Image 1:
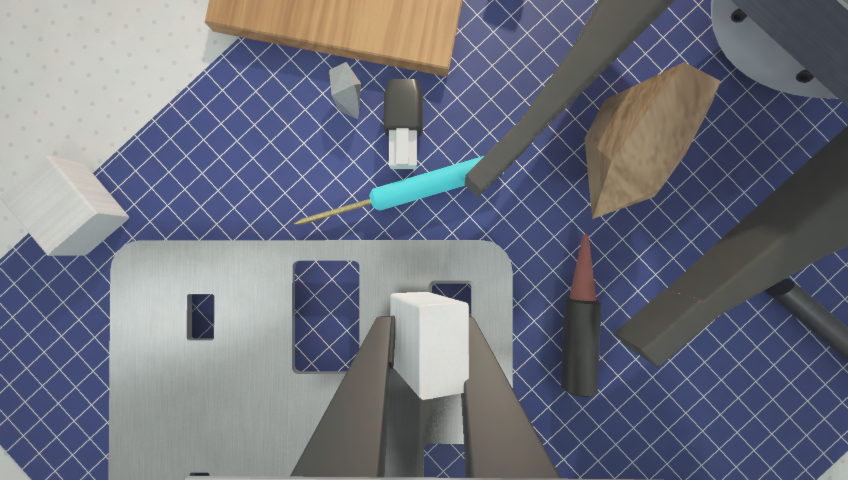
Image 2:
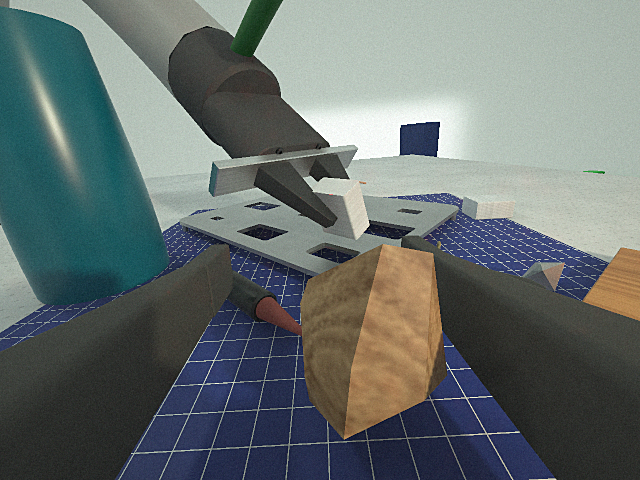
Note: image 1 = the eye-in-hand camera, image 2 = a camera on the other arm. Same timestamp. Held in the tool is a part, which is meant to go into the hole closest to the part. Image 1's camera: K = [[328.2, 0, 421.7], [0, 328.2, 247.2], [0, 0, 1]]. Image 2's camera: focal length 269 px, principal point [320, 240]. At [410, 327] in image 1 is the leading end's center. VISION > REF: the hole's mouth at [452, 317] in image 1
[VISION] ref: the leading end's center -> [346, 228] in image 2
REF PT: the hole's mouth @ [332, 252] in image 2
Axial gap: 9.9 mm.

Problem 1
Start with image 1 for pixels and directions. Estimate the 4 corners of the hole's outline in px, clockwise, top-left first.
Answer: [432, 284], [472, 284], [472, 351], [432, 351]

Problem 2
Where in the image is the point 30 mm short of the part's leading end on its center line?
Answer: [443, 348]

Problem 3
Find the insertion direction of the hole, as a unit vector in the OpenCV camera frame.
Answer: [0.01, 0.01, 1.00]

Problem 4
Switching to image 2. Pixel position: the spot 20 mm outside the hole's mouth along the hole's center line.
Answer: [330, 220]

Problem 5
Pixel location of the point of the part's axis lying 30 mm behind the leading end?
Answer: [333, 187]

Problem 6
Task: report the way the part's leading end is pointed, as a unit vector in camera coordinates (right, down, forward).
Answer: [0.30, 0.75, 0.59]

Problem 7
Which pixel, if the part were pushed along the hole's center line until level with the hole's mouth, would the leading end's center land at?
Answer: [346, 242]

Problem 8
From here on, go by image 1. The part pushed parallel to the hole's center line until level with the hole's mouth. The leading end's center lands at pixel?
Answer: [411, 322]

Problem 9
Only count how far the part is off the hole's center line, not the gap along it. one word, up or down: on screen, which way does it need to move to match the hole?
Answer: up

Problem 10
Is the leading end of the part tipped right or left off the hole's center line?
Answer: Left

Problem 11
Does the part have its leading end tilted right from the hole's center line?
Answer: No

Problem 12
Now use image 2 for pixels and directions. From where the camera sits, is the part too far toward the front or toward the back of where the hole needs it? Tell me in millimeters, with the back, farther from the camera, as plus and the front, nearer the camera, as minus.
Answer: +14.1 mm

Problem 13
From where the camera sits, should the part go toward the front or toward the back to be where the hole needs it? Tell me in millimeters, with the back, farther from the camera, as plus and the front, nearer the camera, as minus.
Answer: -14.1 mm
